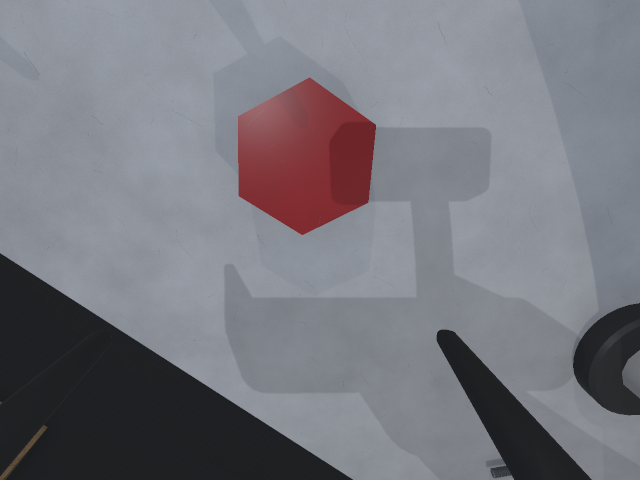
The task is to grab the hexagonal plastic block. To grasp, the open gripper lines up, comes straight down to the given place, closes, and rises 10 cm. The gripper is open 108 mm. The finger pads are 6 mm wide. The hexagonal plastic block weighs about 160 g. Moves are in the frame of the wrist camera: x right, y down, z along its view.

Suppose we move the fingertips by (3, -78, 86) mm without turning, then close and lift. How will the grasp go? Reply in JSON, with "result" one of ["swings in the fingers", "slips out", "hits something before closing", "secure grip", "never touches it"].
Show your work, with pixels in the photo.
Open fingertips: (204, 157) and (394, 160)
Their height above the table: 30 mm
Way in: clear.
The fingers overlap it by 6 mm from their tips.
Width at the pads: 74 mm
Once gripped, the pads press on it head-on.
Weight: about 160 g
Center of mass: (305, 158), 2 mm horizontally from the middle of where it's gripped
The pads can hold that.
Answer: {"result": "secure grip"}

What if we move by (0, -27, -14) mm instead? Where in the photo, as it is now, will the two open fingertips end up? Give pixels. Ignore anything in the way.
(85, 258) and (451, 260)

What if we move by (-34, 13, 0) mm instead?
(9, 376) and (337, 374)

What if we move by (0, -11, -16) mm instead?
(81, 315) and (453, 314)

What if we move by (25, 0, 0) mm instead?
(187, 337) and (509, 336)

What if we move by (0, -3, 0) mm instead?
(112, 329) and (436, 328)

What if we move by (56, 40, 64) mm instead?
(296, 383) and (506, 382)
